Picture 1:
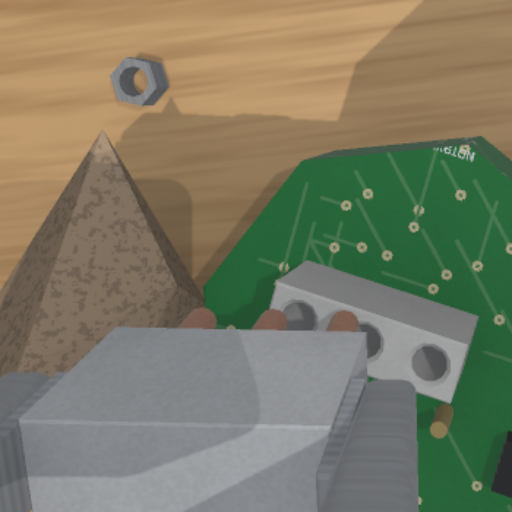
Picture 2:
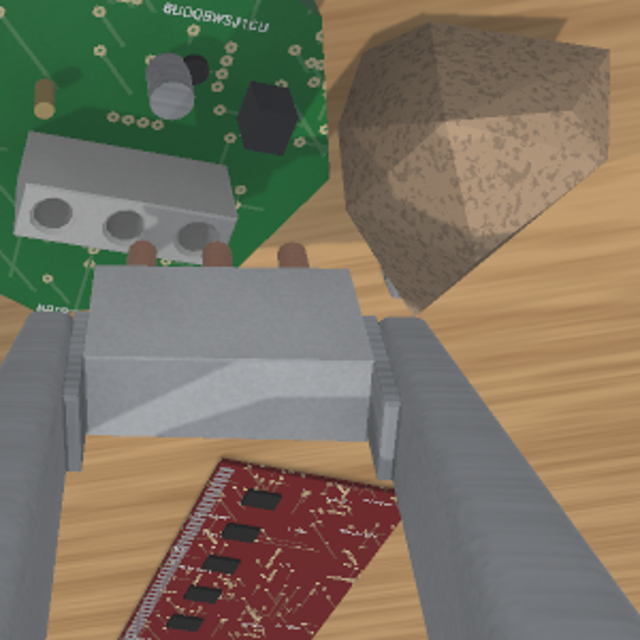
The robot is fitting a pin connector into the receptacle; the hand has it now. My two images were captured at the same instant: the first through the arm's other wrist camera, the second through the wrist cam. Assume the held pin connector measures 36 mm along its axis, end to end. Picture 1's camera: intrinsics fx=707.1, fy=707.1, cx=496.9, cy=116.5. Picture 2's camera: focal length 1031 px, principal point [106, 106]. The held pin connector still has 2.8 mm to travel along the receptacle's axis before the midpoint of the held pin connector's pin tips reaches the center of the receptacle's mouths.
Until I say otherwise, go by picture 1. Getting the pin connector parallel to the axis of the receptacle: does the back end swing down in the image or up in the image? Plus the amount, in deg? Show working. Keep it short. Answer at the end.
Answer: Leading end at [273, 321]
30 mm back along its center line: [198, 440]
If it were straight, that would be at [175, 402]
The difference has a component of 38.2 px down in the image
At about 7.68 px/mm, that's 38.2 / 7.68 = 5.0 mm
Its back end leans asin(5.0 / 30) = 10° that way, so its leading end points up in the image
Answer: 10 degrees up
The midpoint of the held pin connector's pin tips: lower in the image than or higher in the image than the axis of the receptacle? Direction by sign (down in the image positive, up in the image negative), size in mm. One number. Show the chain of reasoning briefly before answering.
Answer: Leading end at [273, 321], receptacle at [362, 343]
Gap along the axis ≈ 2.8 mm
Pushed straight in, it lands at [280, 316]
Its miss has a component of 23.9 px up in the image
Scale that way ≈ 5.71 px/mm
Offset = 23.9 / 5.71 = 4.2 mm
Answer: -4.2
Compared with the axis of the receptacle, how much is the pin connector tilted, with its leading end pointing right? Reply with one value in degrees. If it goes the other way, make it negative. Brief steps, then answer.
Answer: Leading end at [273, 321]
30 mm back along its center line: [198, 440]
If it were straight, that would be at [175, 402]
The difference has a component of 19.9 px right
At about 7.5 px/mm, that's 19.9 / 7.5 = 2.7 mm
Its back end leans asin(2.7 / 30) = 5° that way, so its leading end points left
Answer: -5
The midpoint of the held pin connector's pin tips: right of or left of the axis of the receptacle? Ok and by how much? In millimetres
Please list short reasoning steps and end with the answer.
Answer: Leading end at [273, 321], receptacle at [362, 343]
Gap along the axis ≈ 2.8 mm
Pushed straight in, it lands at [280, 316]
Its miss has a component of 81.3 px left
Scale that way ≈ 5.65 px/mm
Offset = 81.3 / 5.65 = 14.4 mm
Answer: 14.4 mm left
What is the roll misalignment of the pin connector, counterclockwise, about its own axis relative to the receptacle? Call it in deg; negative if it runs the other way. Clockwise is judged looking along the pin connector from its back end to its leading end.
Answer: 15
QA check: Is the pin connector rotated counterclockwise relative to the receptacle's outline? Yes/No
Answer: Yes
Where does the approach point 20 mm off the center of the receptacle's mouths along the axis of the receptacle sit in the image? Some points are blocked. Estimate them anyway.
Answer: [321, 395]
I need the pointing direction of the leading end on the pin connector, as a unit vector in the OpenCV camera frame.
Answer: [0.01, -0.22, 0.98]
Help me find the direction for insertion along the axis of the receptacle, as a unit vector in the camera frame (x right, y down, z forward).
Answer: [0.10, -0.06, 0.99]
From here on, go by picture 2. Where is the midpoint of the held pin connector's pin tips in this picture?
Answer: [216, 253]
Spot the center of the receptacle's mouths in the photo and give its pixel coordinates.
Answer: [125, 228]
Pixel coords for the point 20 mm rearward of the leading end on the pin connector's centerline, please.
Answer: [221, 328]
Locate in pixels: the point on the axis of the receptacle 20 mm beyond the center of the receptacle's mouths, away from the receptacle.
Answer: [132, 316]
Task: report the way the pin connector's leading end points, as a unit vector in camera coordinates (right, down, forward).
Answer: [0.06, -0.40, 0.91]
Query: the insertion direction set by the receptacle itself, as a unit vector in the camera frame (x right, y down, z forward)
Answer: [-0.04, -0.55, 0.84]
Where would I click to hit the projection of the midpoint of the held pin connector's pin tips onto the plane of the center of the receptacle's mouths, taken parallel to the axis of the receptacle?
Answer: [214, 242]
